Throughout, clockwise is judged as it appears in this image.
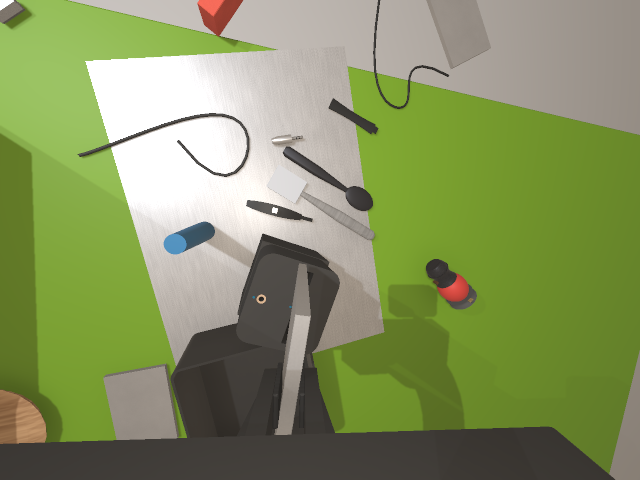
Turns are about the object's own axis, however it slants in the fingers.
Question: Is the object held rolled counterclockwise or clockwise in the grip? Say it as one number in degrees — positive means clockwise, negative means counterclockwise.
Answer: +7.7
